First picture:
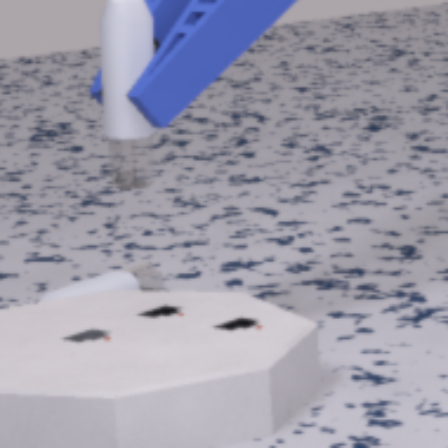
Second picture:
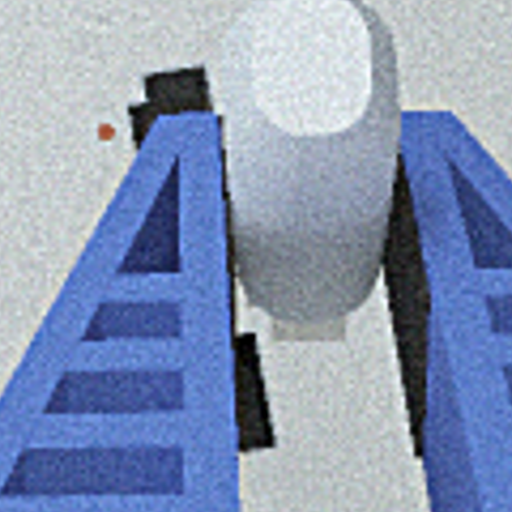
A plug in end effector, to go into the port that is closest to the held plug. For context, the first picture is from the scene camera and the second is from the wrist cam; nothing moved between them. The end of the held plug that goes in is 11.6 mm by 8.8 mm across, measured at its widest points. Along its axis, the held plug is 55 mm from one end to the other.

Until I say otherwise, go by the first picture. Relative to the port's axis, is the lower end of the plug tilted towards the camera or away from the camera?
Away

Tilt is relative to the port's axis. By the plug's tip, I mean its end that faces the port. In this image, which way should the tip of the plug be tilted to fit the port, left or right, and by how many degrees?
Right, 2 degrees

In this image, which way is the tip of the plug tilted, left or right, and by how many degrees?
Left, 2 degrees

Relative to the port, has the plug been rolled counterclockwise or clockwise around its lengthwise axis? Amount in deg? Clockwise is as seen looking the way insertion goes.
Clockwise, 9°

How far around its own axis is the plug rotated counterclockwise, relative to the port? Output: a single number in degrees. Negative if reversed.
-9

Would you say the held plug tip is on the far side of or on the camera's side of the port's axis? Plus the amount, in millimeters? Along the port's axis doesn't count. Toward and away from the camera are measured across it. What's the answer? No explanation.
Far side, 3.6 mm
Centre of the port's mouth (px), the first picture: (159, 311)
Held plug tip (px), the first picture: (133, 185)
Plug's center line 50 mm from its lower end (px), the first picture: (125, 16)
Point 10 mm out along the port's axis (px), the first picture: (157, 279)
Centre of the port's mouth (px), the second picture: (231, 394)
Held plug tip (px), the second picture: (305, 278)
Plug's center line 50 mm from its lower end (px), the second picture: (310, 89)
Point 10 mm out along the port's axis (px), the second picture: (232, 372)
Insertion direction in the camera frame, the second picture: [0.01, 0.43, 0.90]
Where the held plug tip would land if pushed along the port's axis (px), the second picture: (287, 374)
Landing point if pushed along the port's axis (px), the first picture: (142, 310)

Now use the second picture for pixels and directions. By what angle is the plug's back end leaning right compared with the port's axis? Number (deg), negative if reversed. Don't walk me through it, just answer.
-2

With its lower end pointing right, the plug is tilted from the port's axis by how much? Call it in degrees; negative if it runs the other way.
2

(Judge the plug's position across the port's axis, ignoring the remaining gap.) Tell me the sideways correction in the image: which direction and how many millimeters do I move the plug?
Left, 6.0 mm

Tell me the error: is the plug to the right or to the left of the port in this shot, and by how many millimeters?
To the right, 6.0 millimeters
